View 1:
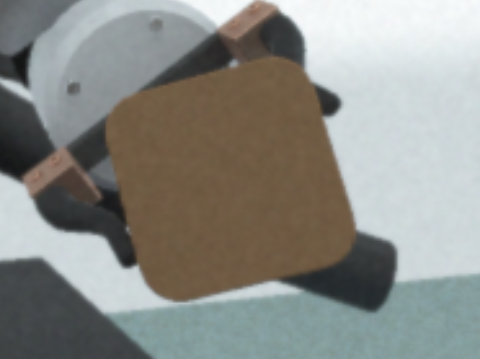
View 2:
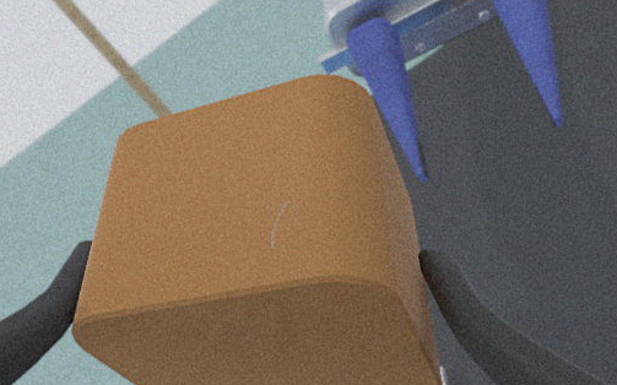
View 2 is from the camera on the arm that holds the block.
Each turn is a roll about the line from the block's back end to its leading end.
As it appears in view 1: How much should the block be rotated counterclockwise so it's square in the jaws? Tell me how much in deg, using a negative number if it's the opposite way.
23
